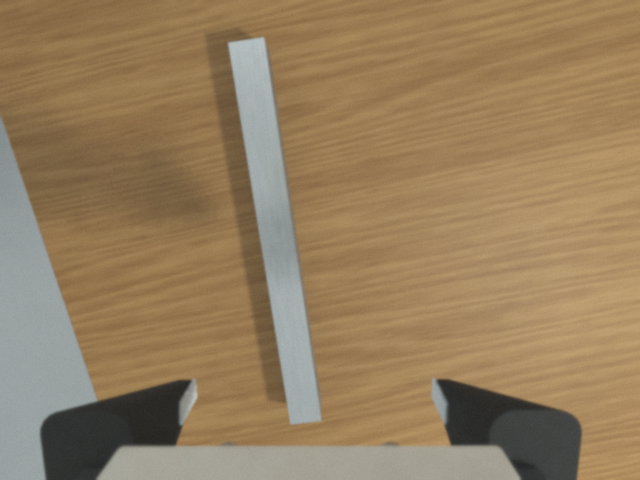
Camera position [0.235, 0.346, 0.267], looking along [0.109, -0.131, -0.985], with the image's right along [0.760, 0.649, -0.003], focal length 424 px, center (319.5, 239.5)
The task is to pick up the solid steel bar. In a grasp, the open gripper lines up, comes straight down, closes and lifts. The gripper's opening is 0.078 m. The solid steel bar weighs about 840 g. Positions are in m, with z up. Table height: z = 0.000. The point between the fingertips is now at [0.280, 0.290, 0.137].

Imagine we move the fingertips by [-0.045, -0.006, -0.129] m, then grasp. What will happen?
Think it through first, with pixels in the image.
Open fingertips: [193, 244] and [318, 243]
Their height above the table: 0.008 m
Way in: clear.
The fingers overlap it by 0.016 m from their tips.
Width at the pads: 0.019 m
Once gripped, the pads press on it about 5° from head-on.
Weight: about 840 g
Center of mass: [280, 242], 0.001 m horizontally from the middle of where it's gripped
The pads can hold that.
Answer: It's held firmly, and lifts cleanly.
